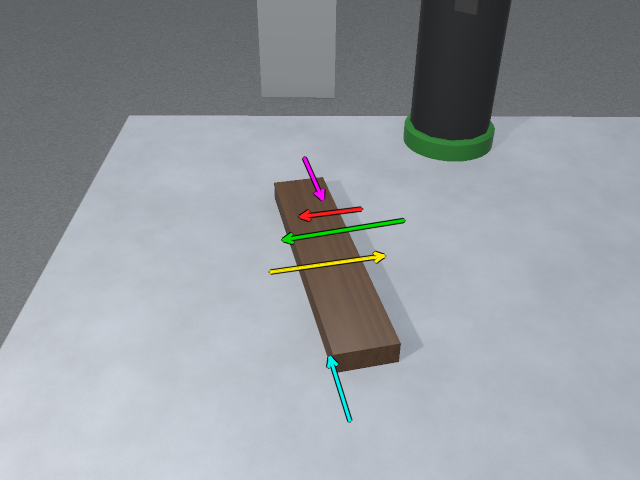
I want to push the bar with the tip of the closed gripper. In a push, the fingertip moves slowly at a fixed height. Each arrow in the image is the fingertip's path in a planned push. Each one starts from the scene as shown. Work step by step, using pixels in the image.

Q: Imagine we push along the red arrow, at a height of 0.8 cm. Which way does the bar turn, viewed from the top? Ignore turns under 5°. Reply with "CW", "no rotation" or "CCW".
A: Center of mass: (327, 258)
Path: (360, 209) to (301, 216)
Looking along the push, its line passes 6.0 cm right of the center of mass.
Pushing on the right turns it counterclockwise.
Answer: CCW

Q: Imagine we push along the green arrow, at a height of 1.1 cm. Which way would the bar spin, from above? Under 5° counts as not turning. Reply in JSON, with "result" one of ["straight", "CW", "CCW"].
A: Center of mass: (327, 258)
Path: (403, 220) to (283, 239)
Looking along the push, its line passes 2.8 cm right of the center of mass.
Pushing on the right turns it counterclockwise.
Answer: {"result": "CCW"}
